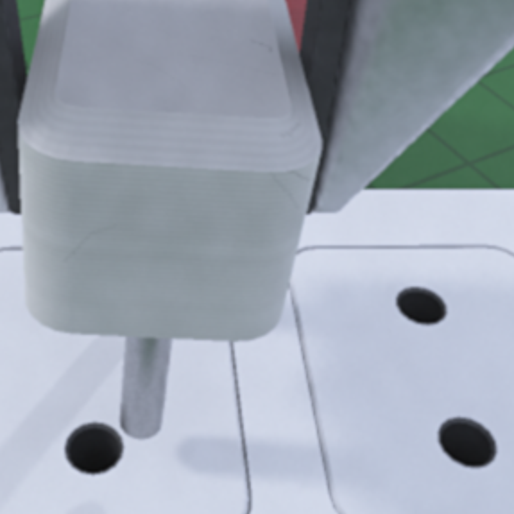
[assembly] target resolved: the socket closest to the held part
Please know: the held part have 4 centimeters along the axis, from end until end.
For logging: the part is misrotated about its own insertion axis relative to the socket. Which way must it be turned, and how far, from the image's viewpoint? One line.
counterclockwise 2 degrees
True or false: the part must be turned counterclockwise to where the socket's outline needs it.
True
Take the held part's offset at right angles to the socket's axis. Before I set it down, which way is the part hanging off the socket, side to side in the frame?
Right
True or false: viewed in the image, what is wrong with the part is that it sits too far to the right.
True
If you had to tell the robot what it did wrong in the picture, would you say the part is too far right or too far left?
I'd say it's too far right.
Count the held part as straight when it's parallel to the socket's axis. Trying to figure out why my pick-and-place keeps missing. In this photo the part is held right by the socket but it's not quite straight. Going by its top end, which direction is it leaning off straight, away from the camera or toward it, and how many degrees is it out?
Away from the camera, 4°
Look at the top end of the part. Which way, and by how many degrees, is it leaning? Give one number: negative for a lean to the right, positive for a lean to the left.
-3°
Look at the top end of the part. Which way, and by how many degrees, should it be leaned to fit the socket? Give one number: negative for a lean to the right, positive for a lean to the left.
+3°
